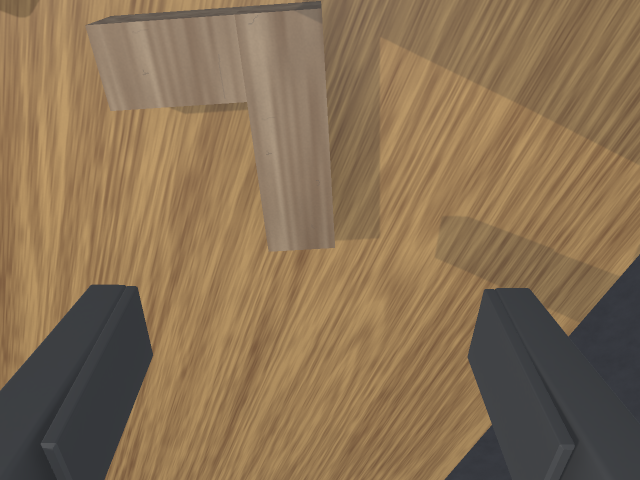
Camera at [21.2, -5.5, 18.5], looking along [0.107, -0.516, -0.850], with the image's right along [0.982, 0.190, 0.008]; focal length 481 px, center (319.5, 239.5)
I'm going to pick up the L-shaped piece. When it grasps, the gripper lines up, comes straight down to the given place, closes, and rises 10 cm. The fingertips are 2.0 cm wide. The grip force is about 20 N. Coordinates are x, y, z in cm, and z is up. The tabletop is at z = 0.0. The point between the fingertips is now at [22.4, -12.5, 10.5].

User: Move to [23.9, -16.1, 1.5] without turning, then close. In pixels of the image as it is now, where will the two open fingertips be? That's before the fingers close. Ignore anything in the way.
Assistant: [244, 247] and [416, 248]

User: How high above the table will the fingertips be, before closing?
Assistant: 1.5 cm

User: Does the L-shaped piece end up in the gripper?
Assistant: No.

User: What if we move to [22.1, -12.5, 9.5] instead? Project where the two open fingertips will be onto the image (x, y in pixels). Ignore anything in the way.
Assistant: [145, 292] and [451, 295]

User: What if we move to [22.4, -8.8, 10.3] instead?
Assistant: [149, 163] and [544, 168]

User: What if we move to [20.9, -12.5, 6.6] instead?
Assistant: [132, 222] and [386, 225]

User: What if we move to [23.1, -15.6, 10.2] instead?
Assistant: [173, 407] and [451, 408]
